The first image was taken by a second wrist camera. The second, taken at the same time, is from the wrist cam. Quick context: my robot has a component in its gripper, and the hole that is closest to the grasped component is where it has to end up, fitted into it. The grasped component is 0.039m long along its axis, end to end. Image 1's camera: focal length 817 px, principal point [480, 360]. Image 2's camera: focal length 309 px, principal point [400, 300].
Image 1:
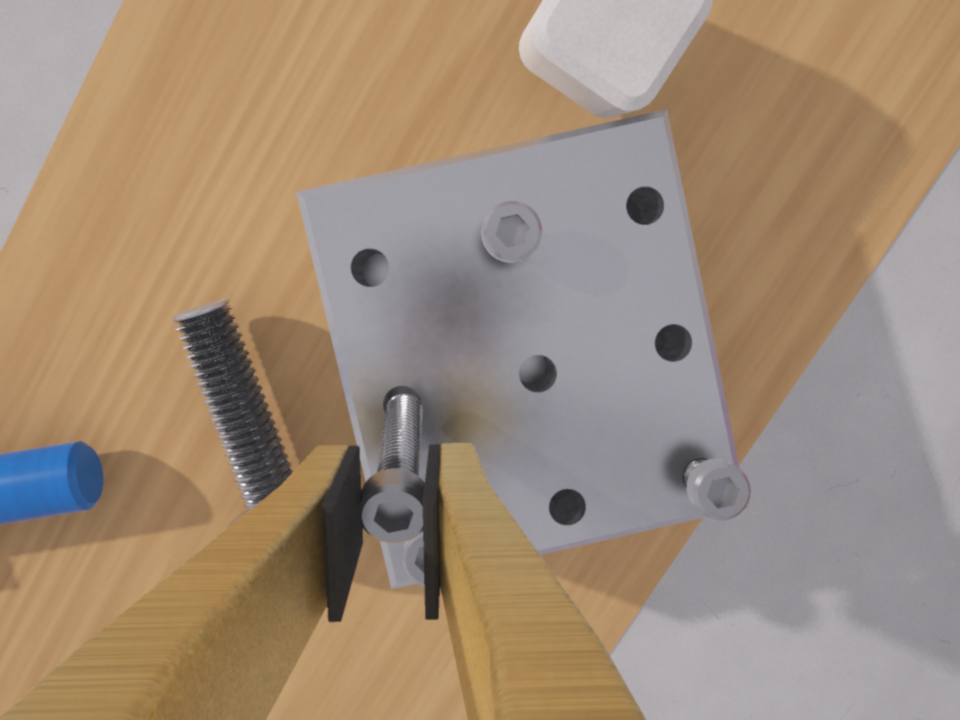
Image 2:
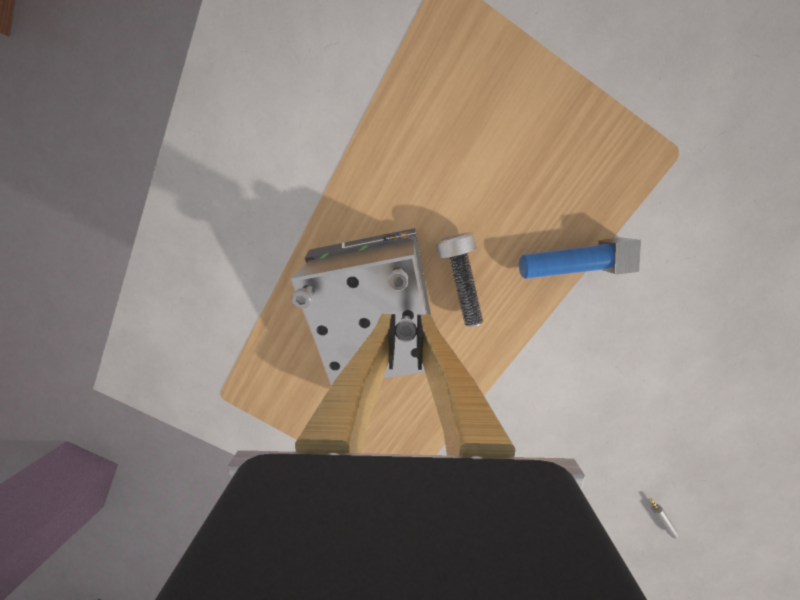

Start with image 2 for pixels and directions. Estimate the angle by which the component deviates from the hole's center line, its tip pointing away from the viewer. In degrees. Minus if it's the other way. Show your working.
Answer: Tip at [406, 321]
30 mm back along its center line: [406, 328]
If it were straight, that would be at [406, 345]
The difference has a component of 15.4 px toward the viewer
At about 1.48 px/mm, that's 15.4 / 1.48 = 10.4 mm
Its tail end leans asin(10.4 / 30) = 20° that way, so its tip points away from the viewer
Answer: +20
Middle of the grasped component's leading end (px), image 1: [404, 409]
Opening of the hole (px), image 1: [402, 404]
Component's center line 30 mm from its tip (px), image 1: [396, 486]
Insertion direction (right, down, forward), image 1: [-0.03, -0.08, 1.00]
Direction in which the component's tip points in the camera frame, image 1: [-0.04, -0.42, 0.91]
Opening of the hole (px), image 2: [408, 315]
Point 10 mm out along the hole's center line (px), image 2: [408, 322]
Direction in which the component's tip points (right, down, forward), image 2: [0.03, -0.06, 1.00]
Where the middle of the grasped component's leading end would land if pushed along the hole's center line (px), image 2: [406, 315]
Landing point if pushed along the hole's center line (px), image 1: [406, 404]
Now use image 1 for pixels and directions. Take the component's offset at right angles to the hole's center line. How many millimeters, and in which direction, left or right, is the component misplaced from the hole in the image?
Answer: 1.1 mm, right
